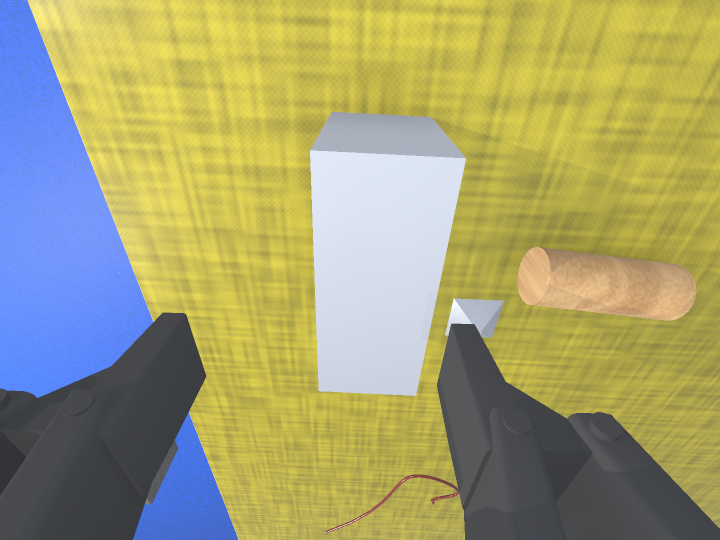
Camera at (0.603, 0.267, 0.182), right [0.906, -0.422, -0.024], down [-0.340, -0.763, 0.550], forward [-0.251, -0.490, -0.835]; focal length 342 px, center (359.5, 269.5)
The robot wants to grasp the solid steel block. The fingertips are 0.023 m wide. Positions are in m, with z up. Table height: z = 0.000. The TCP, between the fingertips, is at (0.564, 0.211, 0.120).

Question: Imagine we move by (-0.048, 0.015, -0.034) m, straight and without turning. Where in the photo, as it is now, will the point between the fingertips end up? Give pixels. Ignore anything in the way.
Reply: (193, 289)

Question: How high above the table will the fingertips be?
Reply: 0.086 m

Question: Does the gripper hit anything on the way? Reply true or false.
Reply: false
